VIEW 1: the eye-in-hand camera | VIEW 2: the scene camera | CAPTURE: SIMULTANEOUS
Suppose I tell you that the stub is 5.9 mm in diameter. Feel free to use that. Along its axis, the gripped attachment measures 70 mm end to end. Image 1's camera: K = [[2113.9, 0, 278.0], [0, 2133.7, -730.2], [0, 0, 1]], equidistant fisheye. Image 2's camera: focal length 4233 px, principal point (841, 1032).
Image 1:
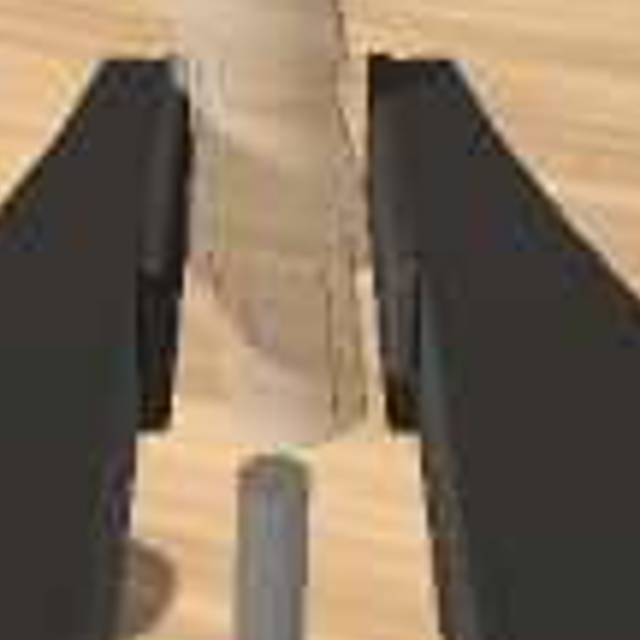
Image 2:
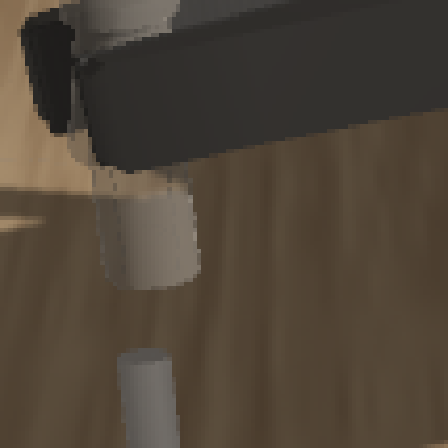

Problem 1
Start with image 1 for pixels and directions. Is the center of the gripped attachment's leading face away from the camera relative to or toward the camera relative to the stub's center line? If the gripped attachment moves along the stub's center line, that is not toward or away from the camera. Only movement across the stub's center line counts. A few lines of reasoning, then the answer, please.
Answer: Image 1: bottom at (298, 412), stub at (273, 475)
Image 2: bottom at (152, 273), stub at (143, 356)
Let g be the gap along the axis, d the offset away from image 1's camera, and s the offset to the right in image 1
s ≈ 1.8 mm
In image 1 it looks 5.1 mm out along the axis: 0.79 g + 0.62 d = 5.1
In image 2 it looks 2.1 mm across the axis (right is positive): -0.96 d - 0.28 s = 2.1
Solving: g = 8.6 mm, d = -2.7 mm
=> Toward
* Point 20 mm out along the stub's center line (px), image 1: (278, 274)
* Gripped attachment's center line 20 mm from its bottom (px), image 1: (275, 193)
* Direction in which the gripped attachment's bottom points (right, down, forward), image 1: [0.09, 0.99, 0.06]
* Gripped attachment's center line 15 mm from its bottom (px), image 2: (136, 147)
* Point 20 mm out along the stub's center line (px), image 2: (122, 182)
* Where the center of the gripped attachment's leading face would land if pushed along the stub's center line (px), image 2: (161, 348)
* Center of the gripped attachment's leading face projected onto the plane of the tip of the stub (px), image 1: (296, 497)
